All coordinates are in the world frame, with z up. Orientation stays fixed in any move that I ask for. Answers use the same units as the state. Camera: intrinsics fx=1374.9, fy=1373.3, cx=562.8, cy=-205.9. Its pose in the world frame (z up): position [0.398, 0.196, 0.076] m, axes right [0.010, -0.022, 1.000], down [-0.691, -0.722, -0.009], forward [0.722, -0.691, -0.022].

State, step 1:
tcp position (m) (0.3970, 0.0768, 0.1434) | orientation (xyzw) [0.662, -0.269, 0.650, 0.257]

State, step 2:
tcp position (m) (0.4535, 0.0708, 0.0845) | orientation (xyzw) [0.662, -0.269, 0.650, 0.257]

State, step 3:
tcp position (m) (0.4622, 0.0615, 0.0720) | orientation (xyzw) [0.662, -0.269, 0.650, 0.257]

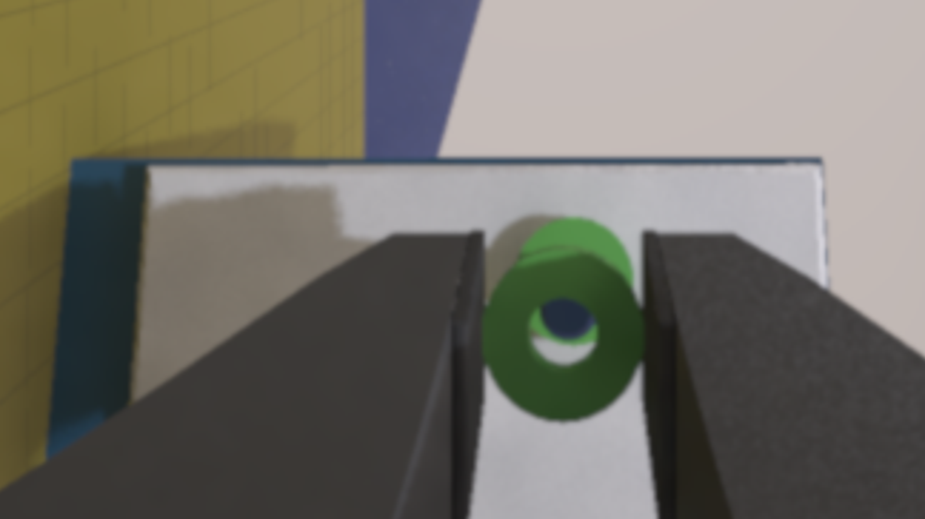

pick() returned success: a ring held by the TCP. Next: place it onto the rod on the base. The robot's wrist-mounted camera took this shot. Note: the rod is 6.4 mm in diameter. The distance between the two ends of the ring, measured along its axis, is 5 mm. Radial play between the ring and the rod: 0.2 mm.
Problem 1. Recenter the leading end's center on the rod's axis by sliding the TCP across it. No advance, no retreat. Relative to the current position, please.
(0.0007, 0.0004, 0.0003)
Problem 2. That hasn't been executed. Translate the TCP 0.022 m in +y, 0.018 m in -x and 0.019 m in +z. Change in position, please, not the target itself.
(-0.0180, 0.0220, 0.0190)
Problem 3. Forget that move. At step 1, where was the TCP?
(0.3970, 0.0768, 0.1434)
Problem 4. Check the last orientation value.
[0.662, -0.269, 0.650, 0.257]
